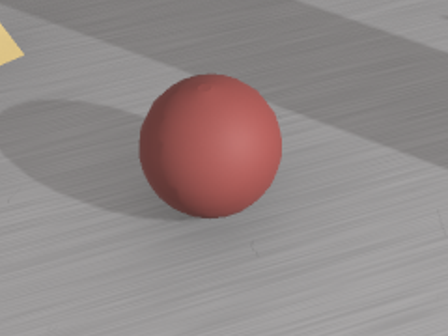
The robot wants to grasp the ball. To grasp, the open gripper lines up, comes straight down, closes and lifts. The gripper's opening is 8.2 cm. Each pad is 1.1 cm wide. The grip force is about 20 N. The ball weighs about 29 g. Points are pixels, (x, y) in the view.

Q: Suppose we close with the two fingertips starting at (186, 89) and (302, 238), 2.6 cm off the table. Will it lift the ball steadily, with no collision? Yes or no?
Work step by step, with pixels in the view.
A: Way in: clear.
The fingers overlap it by 1.9 cm from their tips.
Width at the pads: 4.3 cm
Once gripped, the pads press on it about 10° from head-on.
Weight: about 29 g
Center of mass: (210, 145), 0.4 cm horizontally from the middle of where it's gripped
The pads can hold that.
Answer: Yes
